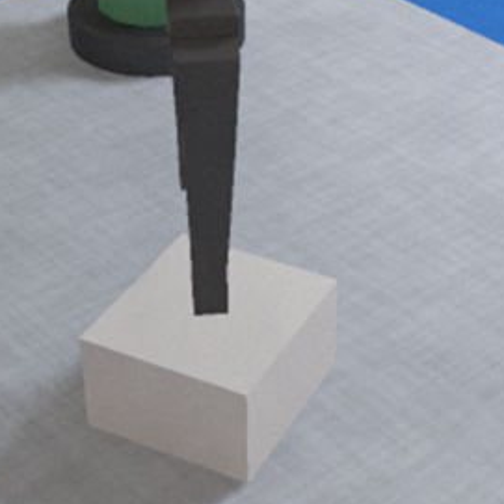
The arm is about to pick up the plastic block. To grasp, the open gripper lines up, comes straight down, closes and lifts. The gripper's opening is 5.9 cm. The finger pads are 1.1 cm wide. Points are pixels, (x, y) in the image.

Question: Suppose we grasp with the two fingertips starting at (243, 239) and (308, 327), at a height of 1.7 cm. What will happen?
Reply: A finger hits the plastic block on the way in.
